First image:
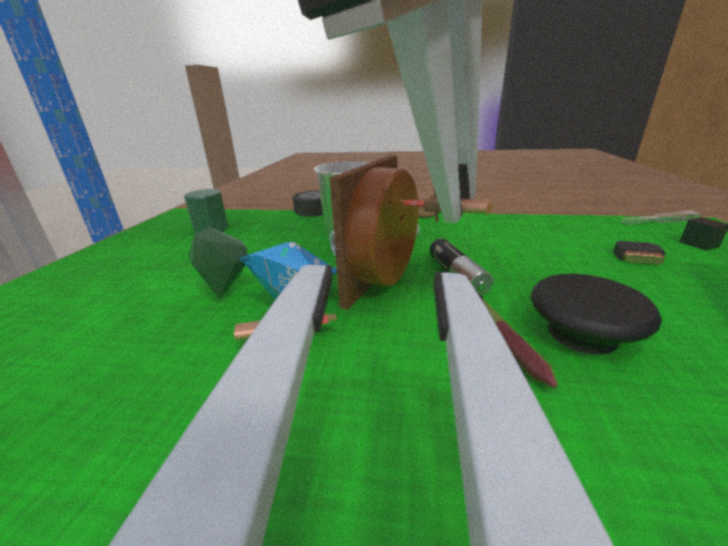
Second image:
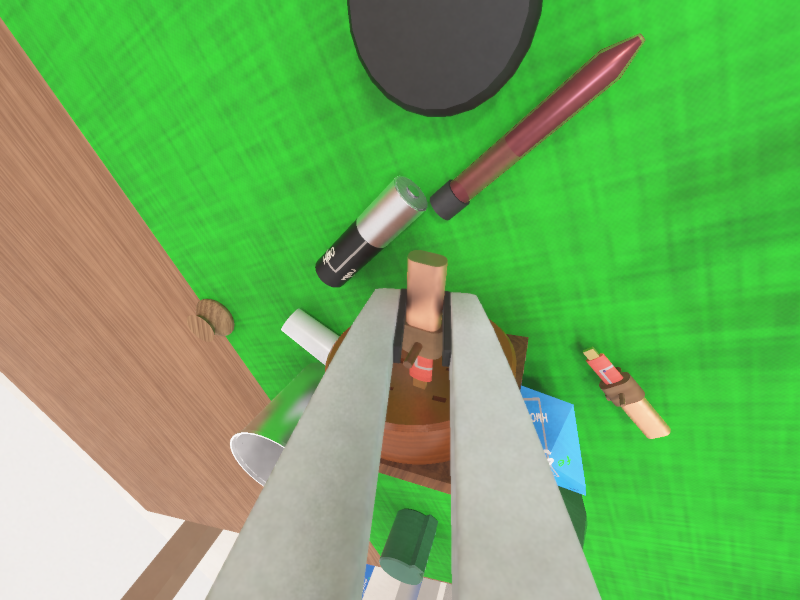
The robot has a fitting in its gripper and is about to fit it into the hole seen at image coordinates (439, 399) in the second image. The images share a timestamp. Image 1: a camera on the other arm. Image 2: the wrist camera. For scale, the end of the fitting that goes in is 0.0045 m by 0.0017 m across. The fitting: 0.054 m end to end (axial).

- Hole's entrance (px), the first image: [390, 202]
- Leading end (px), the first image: [399, 202]
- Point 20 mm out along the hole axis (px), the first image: [422, 206]
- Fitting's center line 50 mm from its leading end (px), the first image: [481, 206]
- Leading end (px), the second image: [419, 385]
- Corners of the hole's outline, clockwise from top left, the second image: [433, 395], [446, 398], [445, 402], [431, 399]
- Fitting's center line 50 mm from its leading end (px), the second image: [426, 270]
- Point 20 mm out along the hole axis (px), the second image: [436, 355]
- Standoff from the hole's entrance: 0.003 m
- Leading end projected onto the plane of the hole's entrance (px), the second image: [420, 392]
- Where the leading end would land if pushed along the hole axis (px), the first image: [394, 201]
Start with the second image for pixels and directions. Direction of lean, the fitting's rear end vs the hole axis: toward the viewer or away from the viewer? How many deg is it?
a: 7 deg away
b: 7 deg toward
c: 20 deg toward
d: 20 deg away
b
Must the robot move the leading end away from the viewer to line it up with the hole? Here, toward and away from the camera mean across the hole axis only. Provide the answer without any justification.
No
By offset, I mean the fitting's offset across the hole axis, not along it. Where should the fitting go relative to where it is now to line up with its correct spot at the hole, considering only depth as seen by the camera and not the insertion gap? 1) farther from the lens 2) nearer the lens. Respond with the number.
2
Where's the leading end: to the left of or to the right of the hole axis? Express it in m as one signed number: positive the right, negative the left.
-0.006
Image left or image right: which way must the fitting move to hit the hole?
Image right
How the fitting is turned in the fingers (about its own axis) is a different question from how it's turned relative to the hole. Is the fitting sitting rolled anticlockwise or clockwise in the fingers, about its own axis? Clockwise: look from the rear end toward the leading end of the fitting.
Clockwise
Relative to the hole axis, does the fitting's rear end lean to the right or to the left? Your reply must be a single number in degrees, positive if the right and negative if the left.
6
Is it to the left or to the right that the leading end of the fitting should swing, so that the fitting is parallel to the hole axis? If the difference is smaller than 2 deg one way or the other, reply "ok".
Right
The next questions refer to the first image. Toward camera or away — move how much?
7 mm toward the camera.
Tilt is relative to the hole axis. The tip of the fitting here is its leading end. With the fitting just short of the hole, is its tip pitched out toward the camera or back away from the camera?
Back away from the camera
